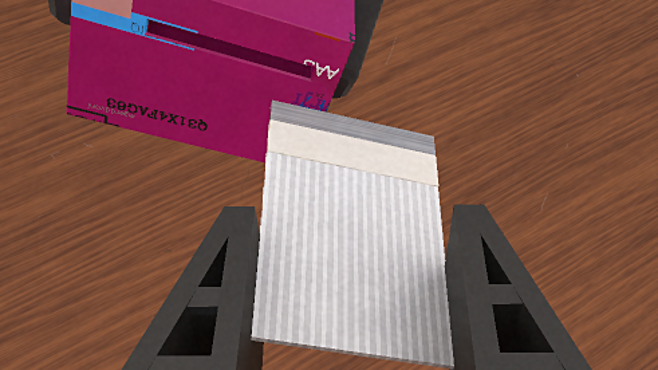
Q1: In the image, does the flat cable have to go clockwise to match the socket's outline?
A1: Yes.

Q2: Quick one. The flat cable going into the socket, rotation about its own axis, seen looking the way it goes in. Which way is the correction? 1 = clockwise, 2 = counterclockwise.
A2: 1

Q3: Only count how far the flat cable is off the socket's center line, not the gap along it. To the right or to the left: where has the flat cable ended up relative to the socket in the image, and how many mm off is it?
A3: To the right, 18 mm

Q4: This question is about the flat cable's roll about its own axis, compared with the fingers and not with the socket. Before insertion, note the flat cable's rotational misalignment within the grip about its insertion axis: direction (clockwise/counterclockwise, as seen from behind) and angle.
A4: Clockwise, 16°

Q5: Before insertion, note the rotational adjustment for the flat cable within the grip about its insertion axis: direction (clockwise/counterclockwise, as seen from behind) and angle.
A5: Counterclockwise, 16°

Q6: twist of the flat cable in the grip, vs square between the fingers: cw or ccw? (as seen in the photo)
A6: cw
